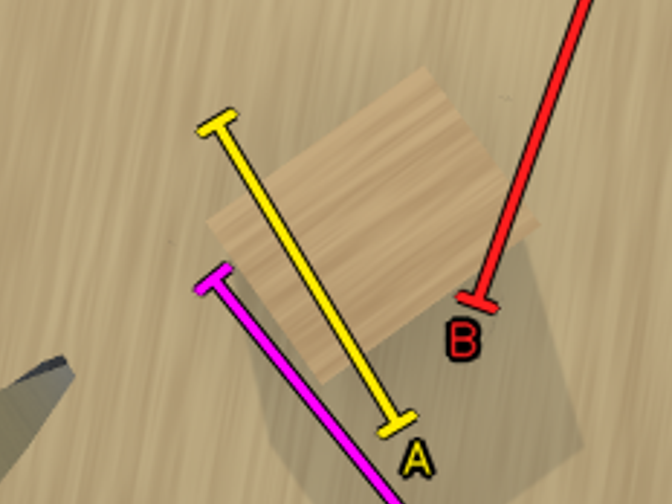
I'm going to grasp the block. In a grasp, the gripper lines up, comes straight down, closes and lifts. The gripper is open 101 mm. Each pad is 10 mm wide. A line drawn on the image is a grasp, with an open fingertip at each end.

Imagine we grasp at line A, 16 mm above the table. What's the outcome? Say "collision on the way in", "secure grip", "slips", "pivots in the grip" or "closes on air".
secure grip
